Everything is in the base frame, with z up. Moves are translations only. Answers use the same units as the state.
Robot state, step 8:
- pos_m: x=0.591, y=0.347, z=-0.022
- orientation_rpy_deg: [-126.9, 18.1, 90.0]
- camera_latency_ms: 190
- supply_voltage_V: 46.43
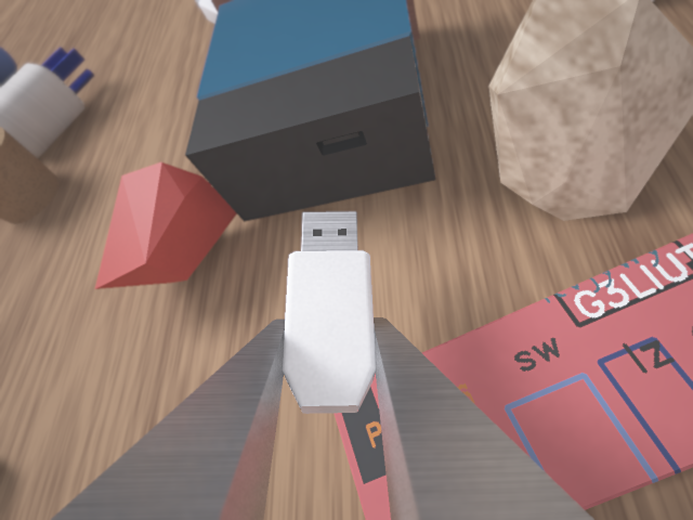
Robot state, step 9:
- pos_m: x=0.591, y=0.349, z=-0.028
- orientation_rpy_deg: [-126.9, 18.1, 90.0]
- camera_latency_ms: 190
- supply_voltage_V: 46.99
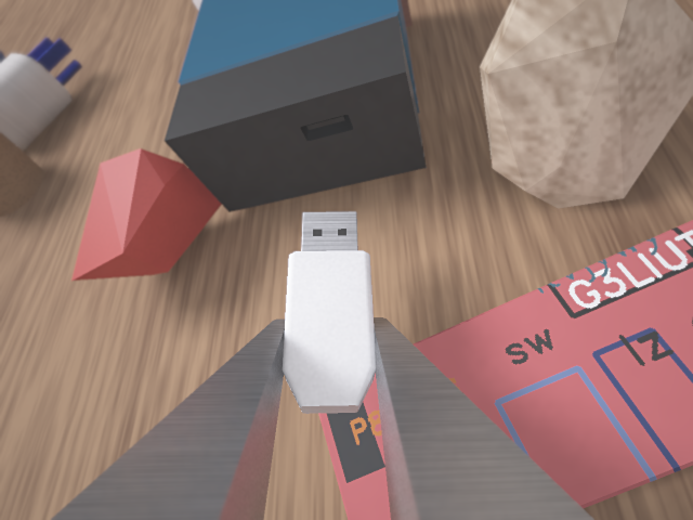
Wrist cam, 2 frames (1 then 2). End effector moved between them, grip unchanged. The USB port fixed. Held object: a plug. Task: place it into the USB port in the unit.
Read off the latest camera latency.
190 ms

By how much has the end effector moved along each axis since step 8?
x=0.000, y=0.002, z=-0.006

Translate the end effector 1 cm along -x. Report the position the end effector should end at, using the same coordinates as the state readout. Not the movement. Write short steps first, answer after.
Now at x=0.591, y=0.349, z=-0.028
Move by x=-0.010, y=0.000, z=0.000
x: 0.591 - 0.010 = 0.581
y: 0.349 + 0.000 = 0.349
z: -0.028 + 0.000 = -0.028
Answer: x=0.581, y=0.349, z=-0.028
